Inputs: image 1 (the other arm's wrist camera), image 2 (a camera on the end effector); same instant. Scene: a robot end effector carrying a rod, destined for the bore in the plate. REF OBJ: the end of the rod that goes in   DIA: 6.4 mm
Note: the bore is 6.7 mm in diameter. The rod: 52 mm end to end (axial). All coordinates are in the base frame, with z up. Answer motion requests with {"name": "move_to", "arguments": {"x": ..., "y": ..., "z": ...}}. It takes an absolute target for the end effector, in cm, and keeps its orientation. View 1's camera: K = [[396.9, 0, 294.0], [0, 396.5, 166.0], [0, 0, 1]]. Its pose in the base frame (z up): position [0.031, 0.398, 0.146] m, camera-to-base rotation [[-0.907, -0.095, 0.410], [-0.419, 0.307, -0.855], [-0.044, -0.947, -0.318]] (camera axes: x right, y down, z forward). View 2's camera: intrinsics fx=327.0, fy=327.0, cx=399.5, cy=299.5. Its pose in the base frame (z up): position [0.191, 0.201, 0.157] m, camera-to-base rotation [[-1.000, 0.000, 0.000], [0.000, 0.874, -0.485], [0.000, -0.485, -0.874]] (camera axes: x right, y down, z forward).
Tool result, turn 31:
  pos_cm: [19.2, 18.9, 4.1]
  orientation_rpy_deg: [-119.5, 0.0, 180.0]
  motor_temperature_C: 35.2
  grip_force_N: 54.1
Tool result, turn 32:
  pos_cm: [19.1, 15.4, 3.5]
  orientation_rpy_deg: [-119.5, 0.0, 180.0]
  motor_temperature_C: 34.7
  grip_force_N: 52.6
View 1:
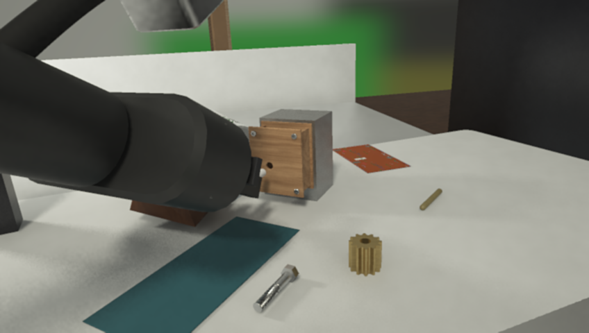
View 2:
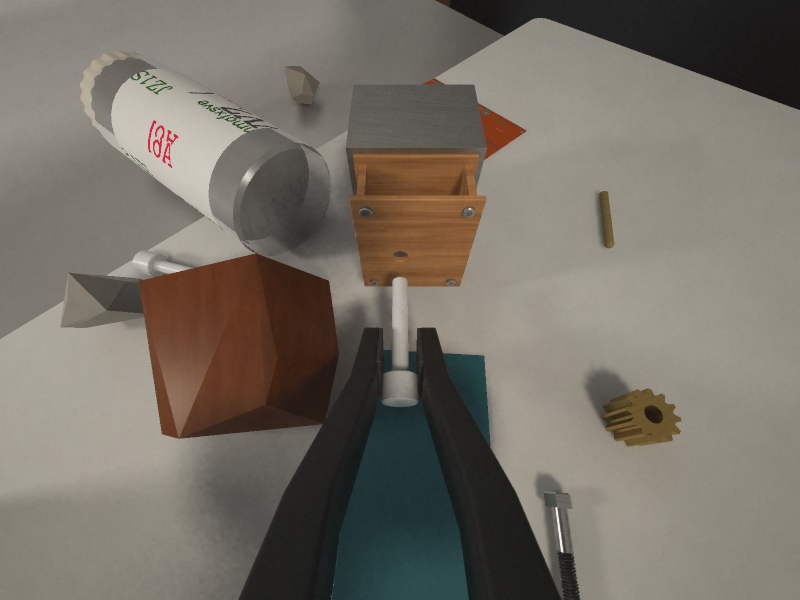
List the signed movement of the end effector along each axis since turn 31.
[-0.1, -3.5, -0.6]
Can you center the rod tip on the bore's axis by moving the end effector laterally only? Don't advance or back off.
{"name": "move_to", "arguments": {"x": 19.1, "y": 15.4, "z": 3.7}}
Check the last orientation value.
[-119.5, 0.0, 180.0]
